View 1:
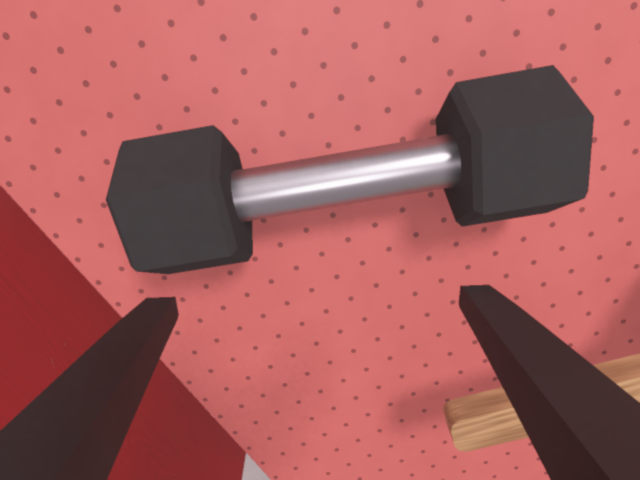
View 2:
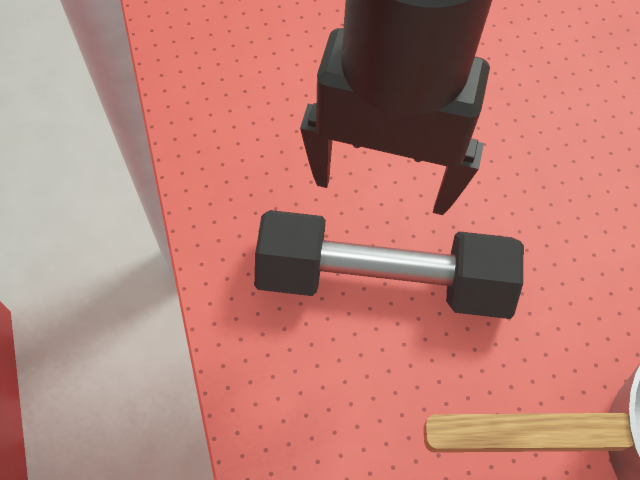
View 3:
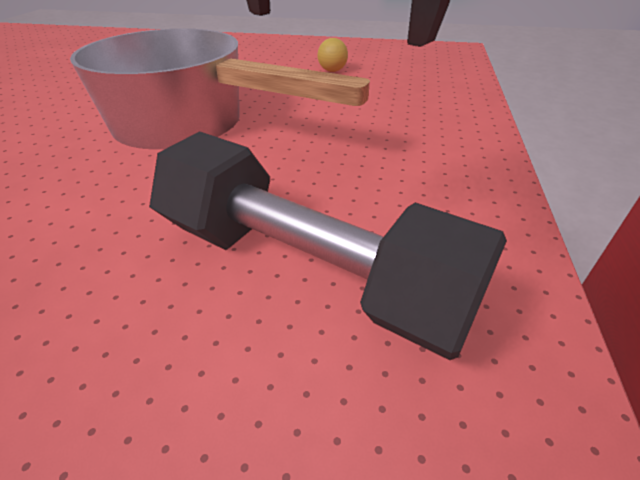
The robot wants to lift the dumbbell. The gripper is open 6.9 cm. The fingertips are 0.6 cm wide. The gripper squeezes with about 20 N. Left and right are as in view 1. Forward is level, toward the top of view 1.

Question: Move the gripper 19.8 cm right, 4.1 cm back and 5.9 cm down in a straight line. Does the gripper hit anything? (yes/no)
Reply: no
